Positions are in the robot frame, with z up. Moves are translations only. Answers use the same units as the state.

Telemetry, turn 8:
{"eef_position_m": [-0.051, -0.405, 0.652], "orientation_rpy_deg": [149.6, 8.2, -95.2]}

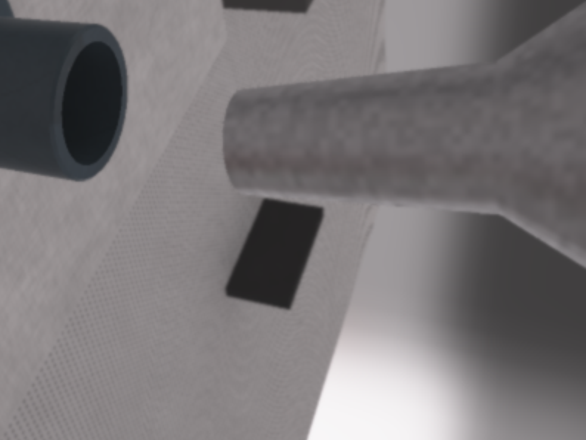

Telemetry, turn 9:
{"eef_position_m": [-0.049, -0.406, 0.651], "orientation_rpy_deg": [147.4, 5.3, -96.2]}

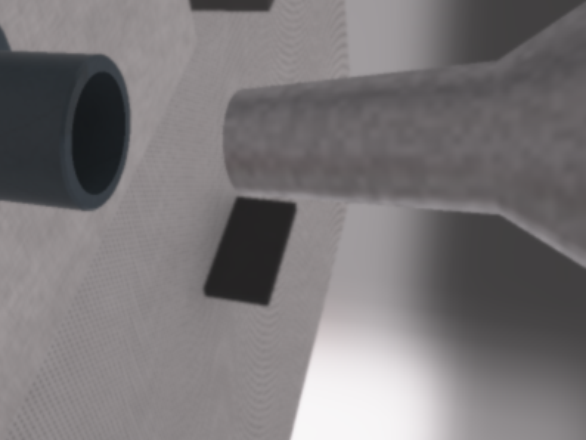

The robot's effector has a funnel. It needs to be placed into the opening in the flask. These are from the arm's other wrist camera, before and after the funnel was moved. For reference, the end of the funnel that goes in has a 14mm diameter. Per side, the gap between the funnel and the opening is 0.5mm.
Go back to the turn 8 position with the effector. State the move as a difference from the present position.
[-0.002, 0.001, 0.001]
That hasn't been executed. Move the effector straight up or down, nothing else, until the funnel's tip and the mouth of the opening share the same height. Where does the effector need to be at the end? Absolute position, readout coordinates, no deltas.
[-0.049, -0.406, 0.632]
